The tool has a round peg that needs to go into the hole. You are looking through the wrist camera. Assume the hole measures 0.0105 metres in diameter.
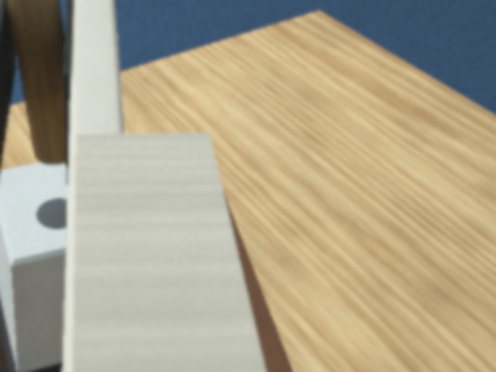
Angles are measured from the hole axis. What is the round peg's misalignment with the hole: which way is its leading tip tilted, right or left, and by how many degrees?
Right, 6.2 degrees
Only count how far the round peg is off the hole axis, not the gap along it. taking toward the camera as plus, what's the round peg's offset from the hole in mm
+15.2 mm
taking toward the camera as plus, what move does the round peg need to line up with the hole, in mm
-15.2 mm
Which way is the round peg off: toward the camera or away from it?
Toward the camera, 15.2 mm.
